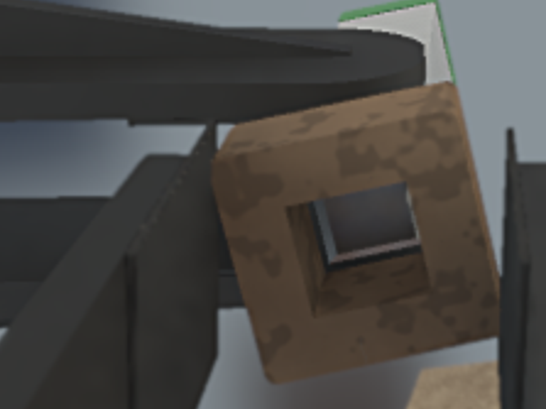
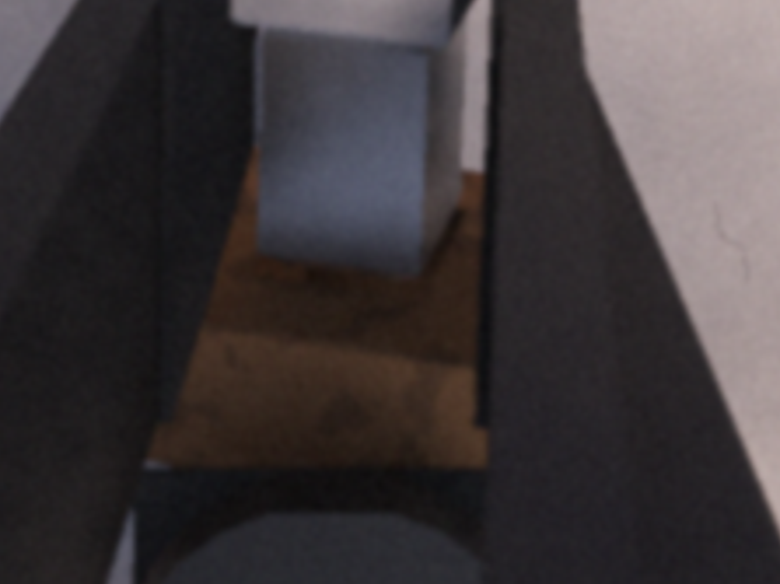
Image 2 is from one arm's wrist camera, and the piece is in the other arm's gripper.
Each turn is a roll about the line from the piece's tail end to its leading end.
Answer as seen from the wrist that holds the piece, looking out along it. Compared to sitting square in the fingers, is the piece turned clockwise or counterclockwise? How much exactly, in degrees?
counterclockwise, 14°

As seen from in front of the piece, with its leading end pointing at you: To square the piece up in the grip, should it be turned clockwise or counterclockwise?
counterclockwise

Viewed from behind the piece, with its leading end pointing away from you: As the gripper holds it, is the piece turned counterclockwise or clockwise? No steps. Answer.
counterclockwise
